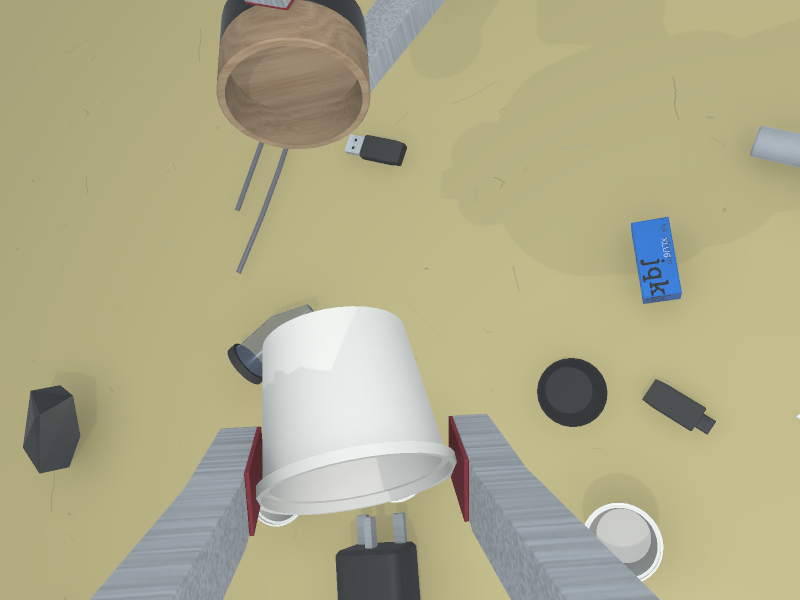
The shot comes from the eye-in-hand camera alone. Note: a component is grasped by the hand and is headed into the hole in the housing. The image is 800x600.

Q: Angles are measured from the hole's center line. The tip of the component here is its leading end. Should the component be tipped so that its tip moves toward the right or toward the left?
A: Its tip should move toward the right.

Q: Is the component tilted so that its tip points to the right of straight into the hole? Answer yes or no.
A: no

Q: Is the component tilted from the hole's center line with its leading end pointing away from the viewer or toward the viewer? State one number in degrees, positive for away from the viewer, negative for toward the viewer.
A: 1

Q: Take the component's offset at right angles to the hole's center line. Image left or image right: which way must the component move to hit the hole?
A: Image left

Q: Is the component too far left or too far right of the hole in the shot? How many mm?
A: Right, 7.9 mm

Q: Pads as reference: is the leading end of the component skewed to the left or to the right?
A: left

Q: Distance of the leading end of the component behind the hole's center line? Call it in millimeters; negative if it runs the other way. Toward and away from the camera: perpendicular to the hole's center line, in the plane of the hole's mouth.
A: 0.6
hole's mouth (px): (294, 99)
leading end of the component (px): (334, 341)
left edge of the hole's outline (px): (225, 98)
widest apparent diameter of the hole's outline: 138 px
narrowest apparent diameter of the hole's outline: 99 px
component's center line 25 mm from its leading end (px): (354, 461)
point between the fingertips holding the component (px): (356, 449)
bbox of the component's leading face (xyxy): [262, 306, 404, 371]
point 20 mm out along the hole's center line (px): (294, 164)
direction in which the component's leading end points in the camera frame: [-0.19, -0.86, 0.46]
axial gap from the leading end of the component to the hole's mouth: 65.0 mm
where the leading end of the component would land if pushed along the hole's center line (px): (327, 102)
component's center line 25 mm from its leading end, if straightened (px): (338, 463)
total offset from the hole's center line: 8.0 mm
